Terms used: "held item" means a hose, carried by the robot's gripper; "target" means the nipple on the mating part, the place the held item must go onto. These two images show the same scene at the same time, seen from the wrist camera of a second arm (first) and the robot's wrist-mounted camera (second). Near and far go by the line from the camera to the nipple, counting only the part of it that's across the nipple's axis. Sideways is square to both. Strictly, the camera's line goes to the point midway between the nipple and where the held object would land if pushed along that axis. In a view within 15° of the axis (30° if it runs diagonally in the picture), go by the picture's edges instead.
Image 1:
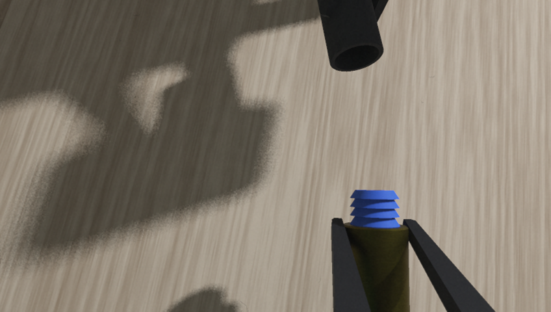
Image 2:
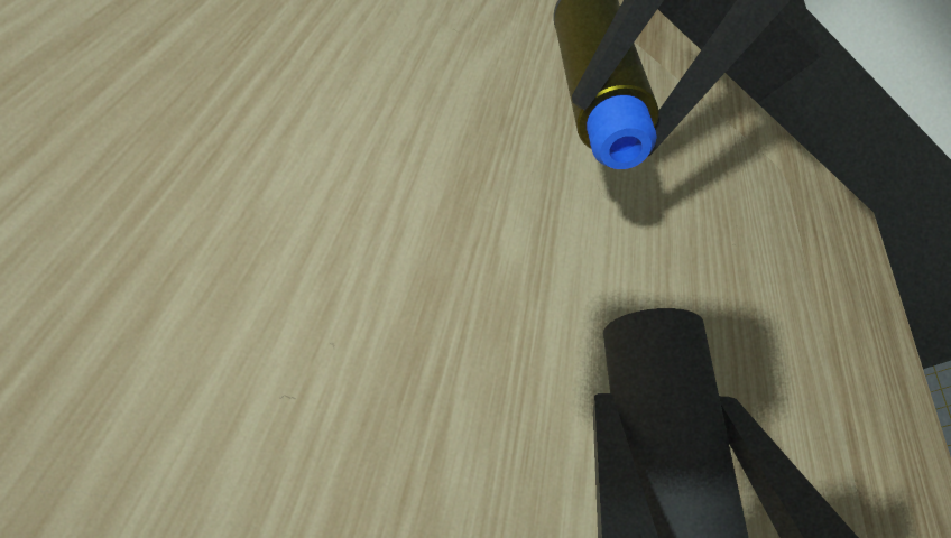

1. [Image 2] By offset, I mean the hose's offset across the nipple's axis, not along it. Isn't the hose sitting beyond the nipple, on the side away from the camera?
Yes
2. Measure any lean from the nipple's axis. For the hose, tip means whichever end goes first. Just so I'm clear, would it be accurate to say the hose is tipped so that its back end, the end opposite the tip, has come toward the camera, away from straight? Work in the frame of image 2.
No
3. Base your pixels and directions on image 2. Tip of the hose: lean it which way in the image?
Left
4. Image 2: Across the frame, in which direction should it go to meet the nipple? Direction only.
right
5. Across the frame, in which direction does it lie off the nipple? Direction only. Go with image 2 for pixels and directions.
left
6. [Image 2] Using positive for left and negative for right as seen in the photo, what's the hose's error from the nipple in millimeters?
+5 mm
